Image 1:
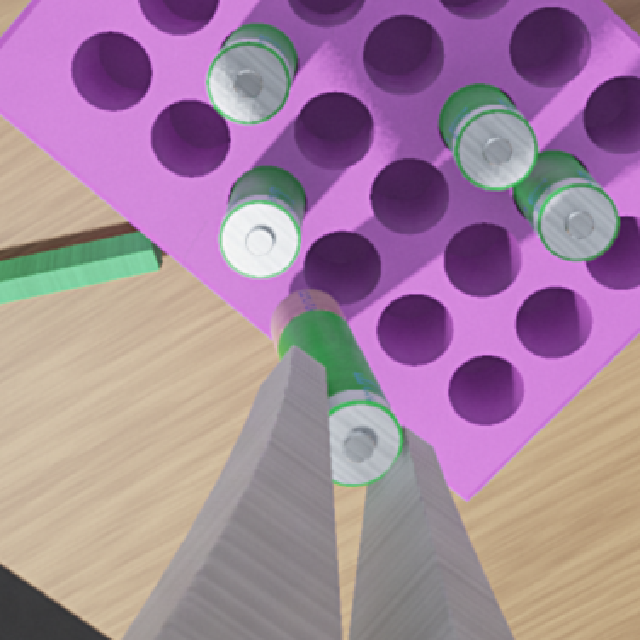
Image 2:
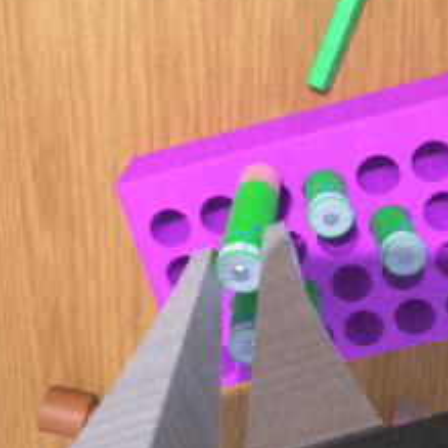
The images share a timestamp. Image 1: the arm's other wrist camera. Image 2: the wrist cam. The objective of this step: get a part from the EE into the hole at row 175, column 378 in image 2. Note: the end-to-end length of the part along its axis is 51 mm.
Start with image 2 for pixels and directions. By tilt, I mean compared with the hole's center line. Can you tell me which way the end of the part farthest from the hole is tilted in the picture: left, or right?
Left
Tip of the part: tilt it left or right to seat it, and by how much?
Left by 7°
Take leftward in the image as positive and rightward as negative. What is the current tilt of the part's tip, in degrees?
-7°
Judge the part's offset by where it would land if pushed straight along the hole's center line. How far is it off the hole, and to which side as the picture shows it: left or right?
40.6 mm to the left
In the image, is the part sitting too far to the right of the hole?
No
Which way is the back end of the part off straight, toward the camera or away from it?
Away from the camera, by 7°.
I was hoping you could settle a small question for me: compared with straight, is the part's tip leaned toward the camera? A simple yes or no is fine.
Yes
